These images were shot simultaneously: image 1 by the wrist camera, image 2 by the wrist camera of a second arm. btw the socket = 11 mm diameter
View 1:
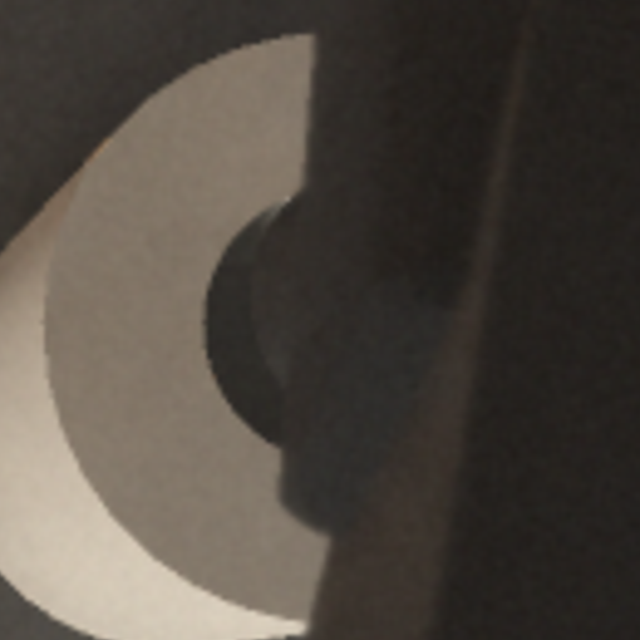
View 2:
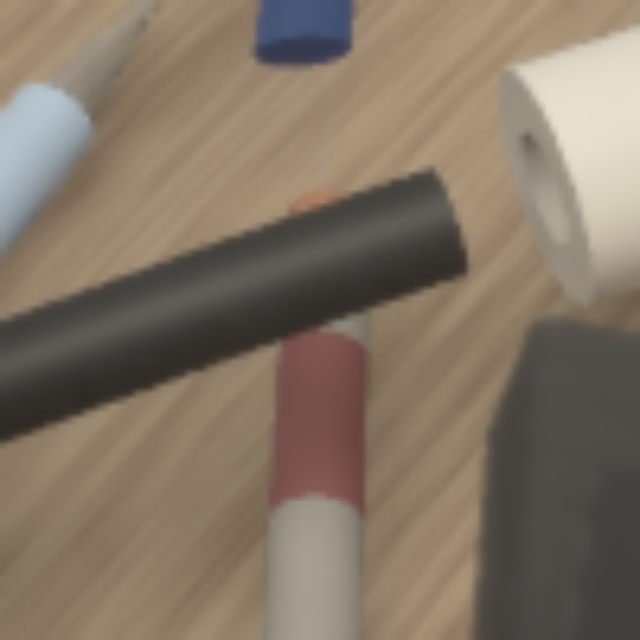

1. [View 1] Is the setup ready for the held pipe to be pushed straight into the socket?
Yes. It's lined up and straight, so push it straight in.
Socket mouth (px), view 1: (341, 325)
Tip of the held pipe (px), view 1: (391, 297)
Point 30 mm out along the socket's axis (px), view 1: (520, 230)
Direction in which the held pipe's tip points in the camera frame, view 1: [-0.28, 0.18, 0.94]
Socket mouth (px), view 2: (544, 187)
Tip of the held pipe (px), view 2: (447, 221)
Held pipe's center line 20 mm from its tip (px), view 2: (245, 292)
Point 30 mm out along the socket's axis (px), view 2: (241, 294)
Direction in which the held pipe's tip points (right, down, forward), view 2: [0.91, -0.35, 0.22]
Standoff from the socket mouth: 9.7 mm
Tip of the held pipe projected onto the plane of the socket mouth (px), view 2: (544, 188)
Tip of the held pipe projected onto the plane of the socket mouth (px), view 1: (341, 323)
